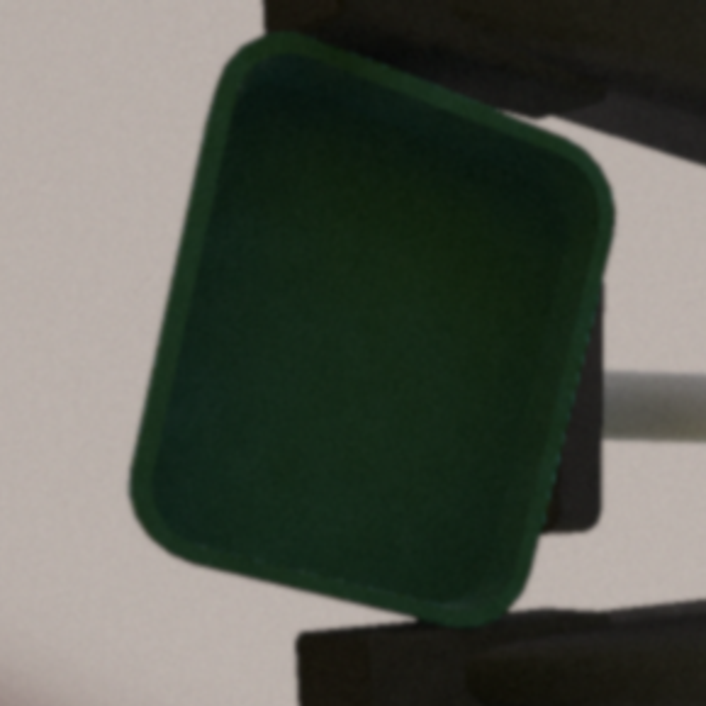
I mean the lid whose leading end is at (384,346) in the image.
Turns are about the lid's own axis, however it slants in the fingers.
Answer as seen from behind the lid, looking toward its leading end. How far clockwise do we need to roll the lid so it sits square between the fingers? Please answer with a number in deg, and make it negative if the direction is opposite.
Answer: 16
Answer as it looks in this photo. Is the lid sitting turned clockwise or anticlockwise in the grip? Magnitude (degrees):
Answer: clockwise, 16 degrees
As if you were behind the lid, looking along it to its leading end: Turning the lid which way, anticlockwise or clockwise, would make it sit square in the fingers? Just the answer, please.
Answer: clockwise
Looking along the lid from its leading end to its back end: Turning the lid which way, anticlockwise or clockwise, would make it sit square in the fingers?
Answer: anticlockwise
